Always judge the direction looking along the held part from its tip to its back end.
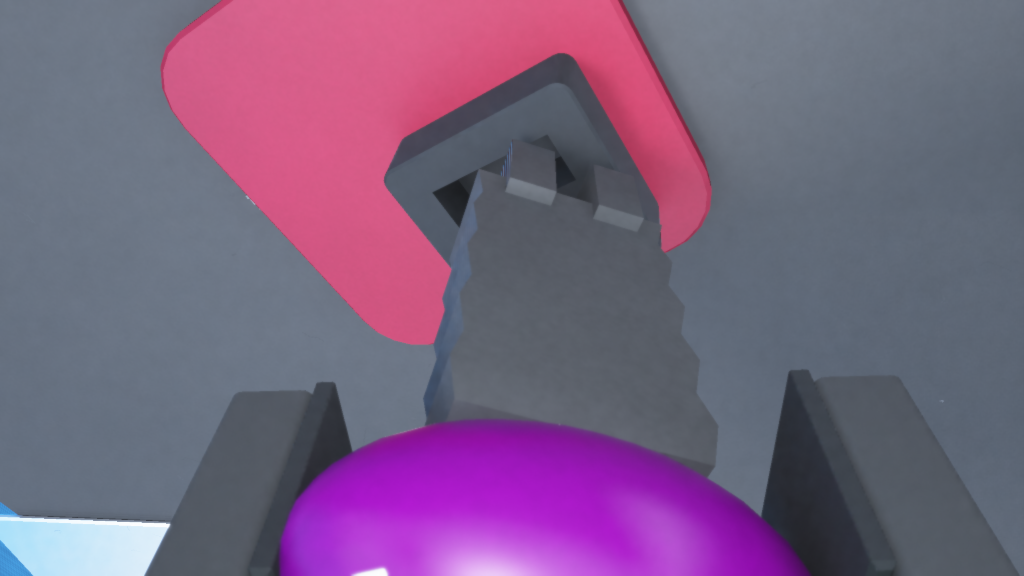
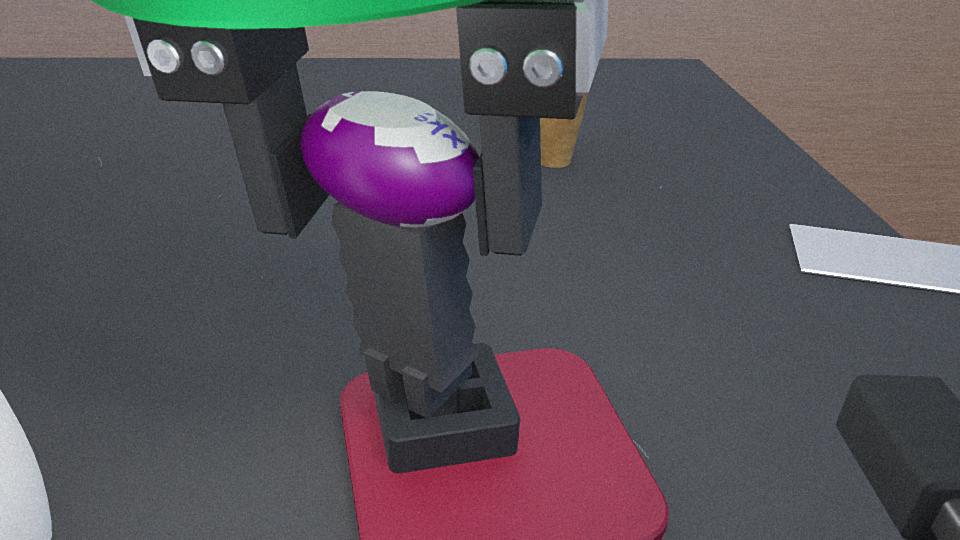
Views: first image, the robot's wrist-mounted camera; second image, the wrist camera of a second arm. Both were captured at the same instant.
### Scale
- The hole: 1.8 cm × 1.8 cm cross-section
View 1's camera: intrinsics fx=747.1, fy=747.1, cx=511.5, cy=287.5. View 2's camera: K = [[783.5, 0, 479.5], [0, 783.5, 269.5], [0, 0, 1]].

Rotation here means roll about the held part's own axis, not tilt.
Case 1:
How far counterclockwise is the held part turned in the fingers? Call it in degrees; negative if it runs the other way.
21
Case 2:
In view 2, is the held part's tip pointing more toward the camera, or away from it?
away
